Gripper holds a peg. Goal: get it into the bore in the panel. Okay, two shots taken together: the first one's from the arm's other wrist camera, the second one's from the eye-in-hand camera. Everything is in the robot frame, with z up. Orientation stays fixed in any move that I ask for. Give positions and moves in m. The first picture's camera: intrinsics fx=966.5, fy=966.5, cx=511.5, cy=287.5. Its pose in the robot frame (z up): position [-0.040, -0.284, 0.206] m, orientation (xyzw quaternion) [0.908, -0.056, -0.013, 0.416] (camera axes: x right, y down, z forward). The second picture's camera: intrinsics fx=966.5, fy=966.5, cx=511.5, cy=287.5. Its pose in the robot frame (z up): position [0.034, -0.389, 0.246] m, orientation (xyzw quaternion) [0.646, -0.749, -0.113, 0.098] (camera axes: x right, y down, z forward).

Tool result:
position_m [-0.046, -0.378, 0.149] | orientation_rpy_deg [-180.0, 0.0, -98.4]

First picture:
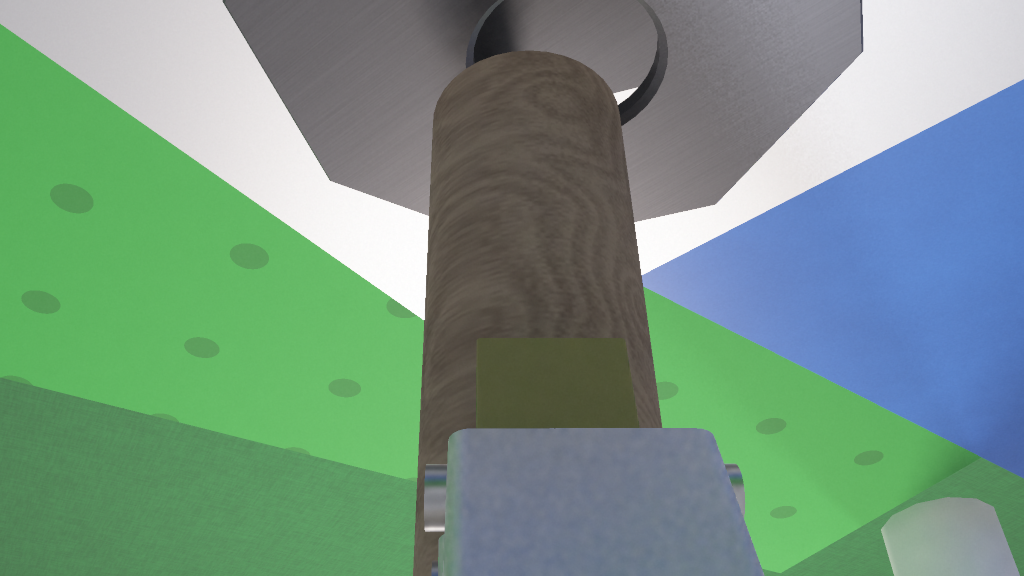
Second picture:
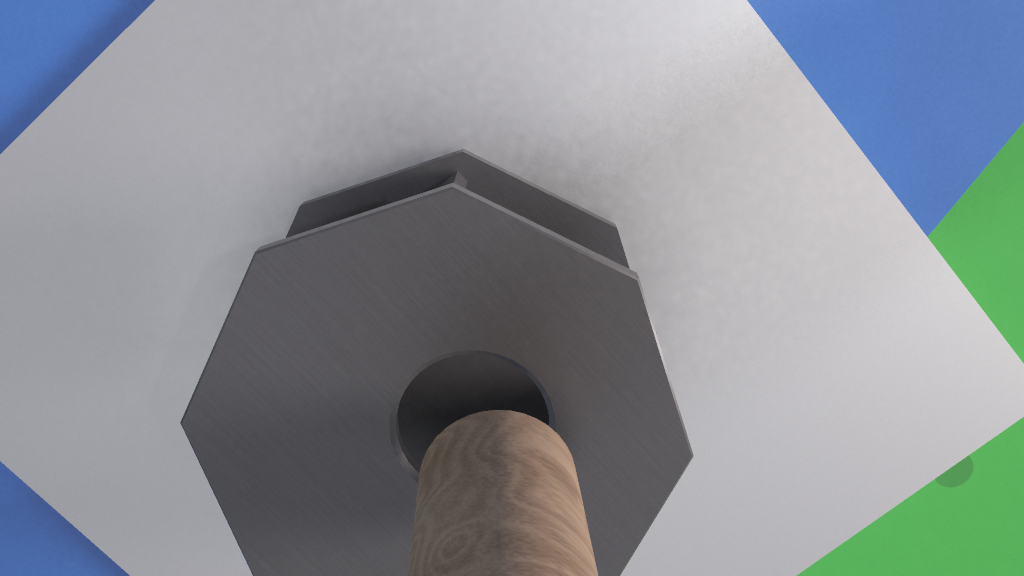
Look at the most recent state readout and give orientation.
[-180.0, 0.0, -98.4]
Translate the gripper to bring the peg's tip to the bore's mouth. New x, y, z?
[-0.039, -0.374, 0.140]
